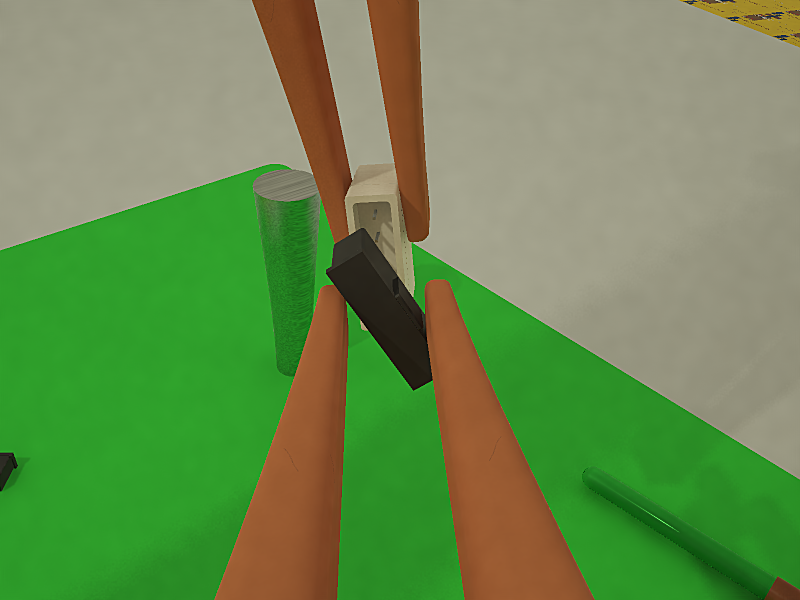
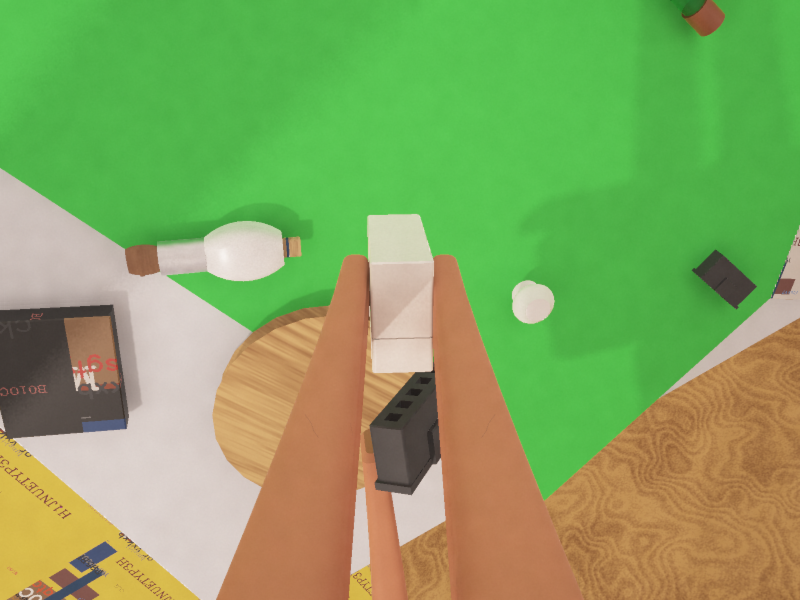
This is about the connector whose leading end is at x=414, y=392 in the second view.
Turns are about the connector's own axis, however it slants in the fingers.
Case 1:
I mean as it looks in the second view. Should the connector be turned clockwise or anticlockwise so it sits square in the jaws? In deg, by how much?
Anticlockwise, 30°
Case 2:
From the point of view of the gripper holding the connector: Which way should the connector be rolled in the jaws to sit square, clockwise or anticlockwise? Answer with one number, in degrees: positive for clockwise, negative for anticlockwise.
30
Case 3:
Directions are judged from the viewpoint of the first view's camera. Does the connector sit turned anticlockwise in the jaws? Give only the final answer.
Yes
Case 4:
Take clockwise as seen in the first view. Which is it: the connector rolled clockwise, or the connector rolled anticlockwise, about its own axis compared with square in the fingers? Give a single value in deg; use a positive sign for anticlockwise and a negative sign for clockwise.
30
